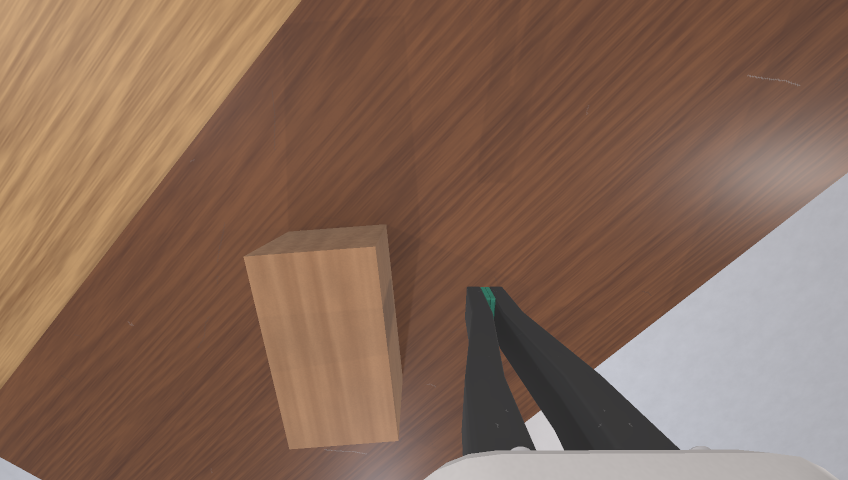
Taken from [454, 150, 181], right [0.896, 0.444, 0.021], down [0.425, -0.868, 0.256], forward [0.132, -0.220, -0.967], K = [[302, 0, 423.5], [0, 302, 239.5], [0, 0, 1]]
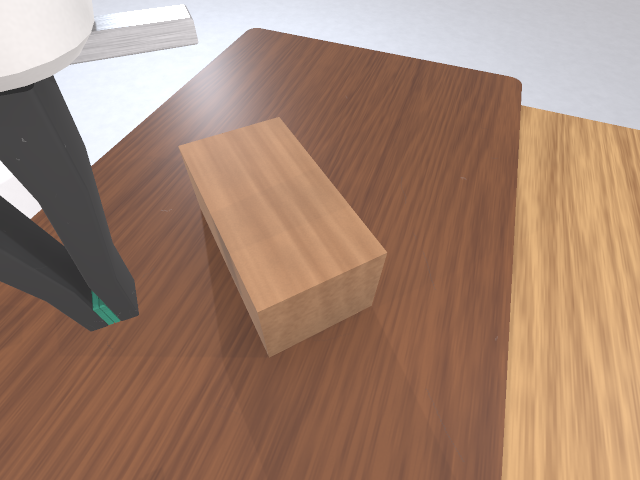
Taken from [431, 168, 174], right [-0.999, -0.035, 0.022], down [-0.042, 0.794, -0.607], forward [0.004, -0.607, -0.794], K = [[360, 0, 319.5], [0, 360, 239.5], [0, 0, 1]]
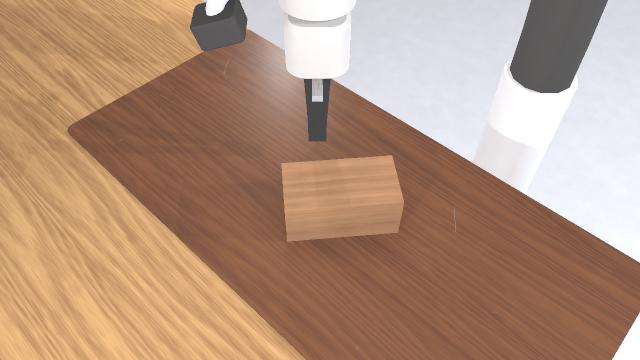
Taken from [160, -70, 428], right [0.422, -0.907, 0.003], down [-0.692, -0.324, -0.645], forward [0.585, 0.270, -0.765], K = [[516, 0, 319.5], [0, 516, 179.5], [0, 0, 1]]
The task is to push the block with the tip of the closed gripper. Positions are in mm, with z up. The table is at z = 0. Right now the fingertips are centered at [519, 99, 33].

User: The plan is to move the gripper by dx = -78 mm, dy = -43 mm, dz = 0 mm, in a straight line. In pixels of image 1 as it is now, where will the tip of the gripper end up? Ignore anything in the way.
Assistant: [317, 310]

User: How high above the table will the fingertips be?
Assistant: 33 mm

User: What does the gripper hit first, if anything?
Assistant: The block

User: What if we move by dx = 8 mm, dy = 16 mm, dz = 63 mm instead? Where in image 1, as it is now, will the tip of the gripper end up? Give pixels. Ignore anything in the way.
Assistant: [568, 360]
